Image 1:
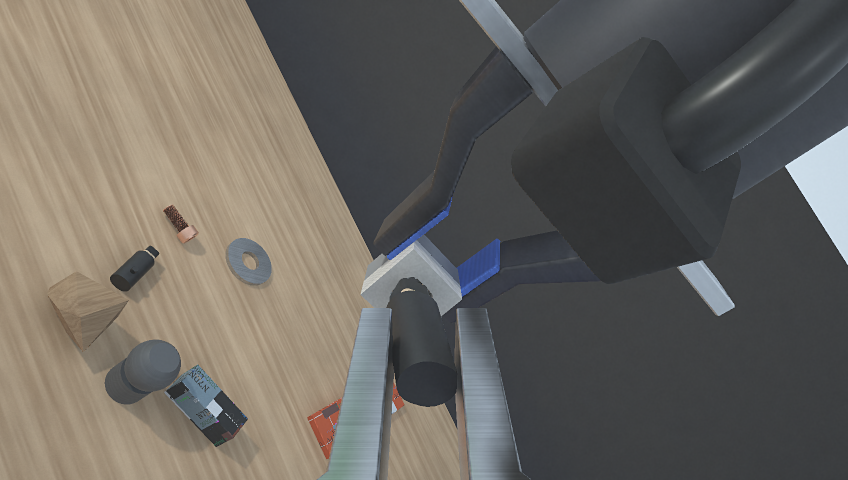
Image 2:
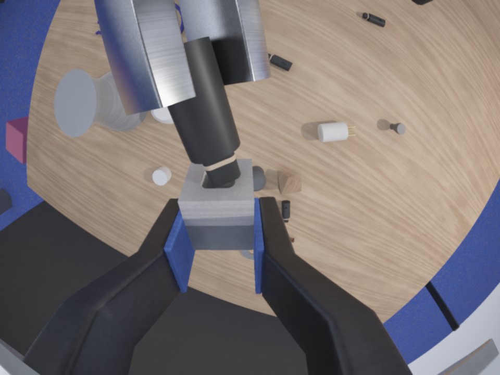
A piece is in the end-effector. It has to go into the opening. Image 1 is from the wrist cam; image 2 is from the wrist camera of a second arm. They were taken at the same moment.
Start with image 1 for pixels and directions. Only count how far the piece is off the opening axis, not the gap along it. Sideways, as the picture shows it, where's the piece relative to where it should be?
Too far left

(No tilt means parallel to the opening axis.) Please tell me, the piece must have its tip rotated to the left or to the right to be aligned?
To the right.

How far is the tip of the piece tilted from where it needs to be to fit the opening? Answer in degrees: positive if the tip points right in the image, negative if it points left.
-9°

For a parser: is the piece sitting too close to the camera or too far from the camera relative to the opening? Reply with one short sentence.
It is too close to the camera.

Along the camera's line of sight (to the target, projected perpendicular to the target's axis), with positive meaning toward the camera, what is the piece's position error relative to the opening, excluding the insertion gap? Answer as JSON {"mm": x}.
{"mm": 1.8}

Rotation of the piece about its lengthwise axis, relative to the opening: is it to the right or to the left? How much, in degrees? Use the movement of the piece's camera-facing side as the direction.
Left, 19°

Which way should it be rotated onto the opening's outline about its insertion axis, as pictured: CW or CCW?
CW

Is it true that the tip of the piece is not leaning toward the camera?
No

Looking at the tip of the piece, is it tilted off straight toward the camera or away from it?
Toward

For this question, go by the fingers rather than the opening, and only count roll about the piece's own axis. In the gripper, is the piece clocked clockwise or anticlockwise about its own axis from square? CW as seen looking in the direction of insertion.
Clockwise
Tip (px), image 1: (408, 293)
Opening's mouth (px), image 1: (411, 296)
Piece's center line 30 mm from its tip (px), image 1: (422, 358)
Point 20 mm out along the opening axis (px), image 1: (409, 328)
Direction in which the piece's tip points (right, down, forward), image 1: [-0.14, -0.47, 0.87]
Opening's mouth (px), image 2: (218, 177)
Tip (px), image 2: (224, 175)
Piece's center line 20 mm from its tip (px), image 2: (202, 115)
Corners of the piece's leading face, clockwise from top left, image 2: (207, 173), (233, 163), (242, 176), (213, 188)
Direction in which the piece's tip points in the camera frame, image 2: [0.23, 0.75, 0.62]
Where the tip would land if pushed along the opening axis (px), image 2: (224, 178)
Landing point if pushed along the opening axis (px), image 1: (408, 291)
